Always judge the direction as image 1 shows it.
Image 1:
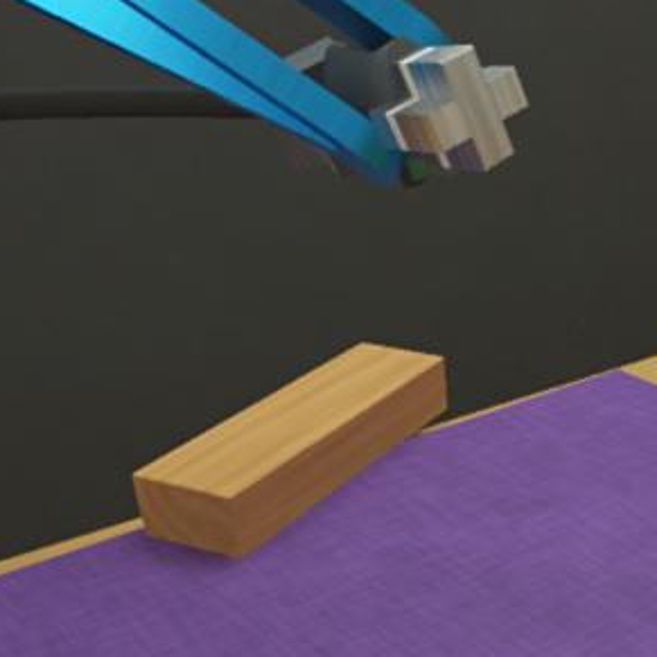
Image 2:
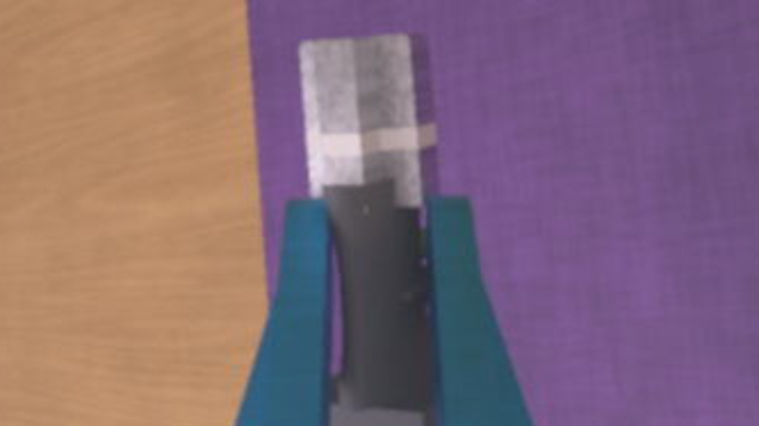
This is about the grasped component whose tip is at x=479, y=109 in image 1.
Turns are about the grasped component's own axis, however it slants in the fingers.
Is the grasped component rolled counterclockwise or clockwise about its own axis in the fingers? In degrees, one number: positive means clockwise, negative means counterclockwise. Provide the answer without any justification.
28

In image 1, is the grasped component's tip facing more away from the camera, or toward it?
Toward
